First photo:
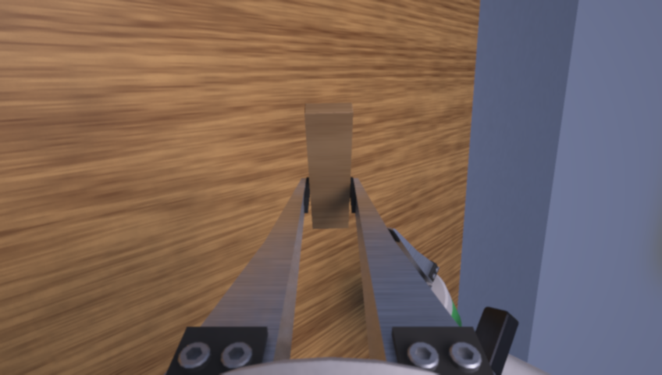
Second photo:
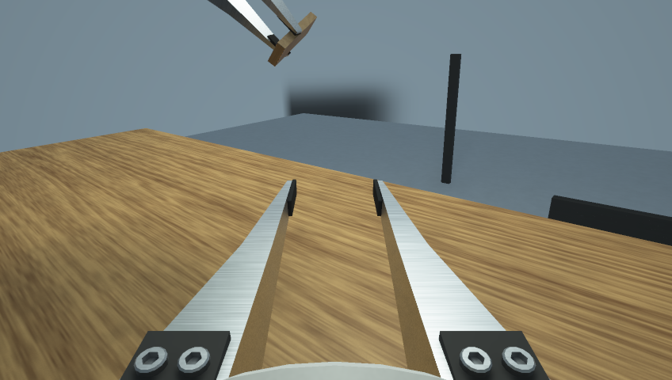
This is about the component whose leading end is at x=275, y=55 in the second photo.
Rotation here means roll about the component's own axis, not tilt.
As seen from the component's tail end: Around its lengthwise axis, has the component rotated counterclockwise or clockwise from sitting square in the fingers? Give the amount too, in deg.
Counterclockwise, 1.4°

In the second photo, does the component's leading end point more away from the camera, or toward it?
Toward

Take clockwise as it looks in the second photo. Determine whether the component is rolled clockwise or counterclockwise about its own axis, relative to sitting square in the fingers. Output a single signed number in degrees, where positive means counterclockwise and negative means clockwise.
-1.4
